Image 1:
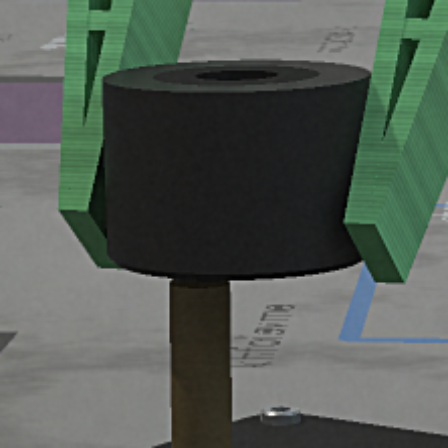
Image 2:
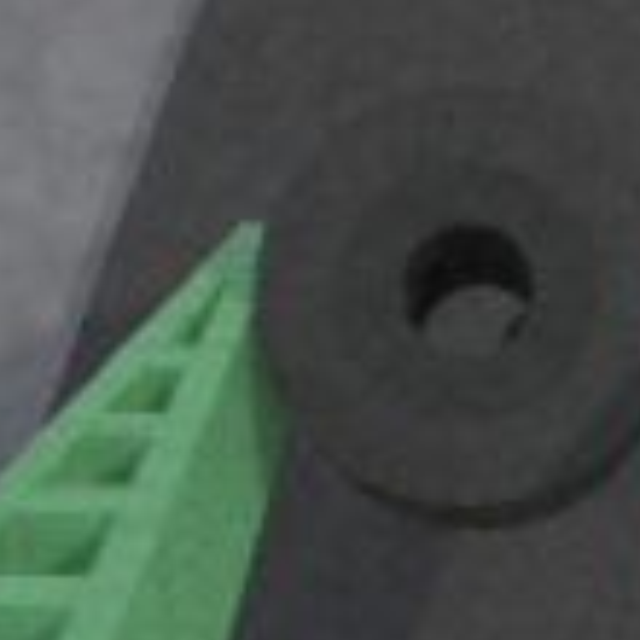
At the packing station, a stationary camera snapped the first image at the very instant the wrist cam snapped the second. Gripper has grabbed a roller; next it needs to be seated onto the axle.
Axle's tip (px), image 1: (199, 278)
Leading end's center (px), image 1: (240, 257)
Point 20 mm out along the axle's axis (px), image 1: (197, 96)
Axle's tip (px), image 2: (543, 345)
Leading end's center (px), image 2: (481, 343)
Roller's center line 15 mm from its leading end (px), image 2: (471, 303)
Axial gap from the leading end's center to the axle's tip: 2 mm
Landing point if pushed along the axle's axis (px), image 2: (483, 349)
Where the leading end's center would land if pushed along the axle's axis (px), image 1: (241, 280)

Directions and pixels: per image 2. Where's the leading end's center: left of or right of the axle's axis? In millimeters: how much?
Left, 5 mm

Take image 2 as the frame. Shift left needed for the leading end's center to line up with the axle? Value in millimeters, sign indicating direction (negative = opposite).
-5
